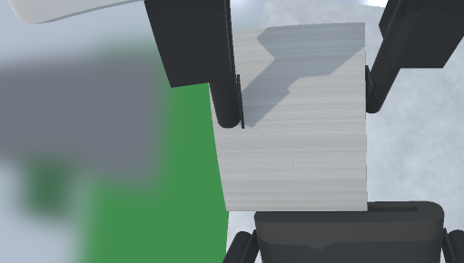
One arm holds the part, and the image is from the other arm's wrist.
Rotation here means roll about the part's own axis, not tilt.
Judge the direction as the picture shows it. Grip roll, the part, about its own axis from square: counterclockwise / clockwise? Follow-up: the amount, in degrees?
19.7 degrees clockwise

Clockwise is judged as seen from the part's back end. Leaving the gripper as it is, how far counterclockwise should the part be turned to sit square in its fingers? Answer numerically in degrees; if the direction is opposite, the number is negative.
19.7
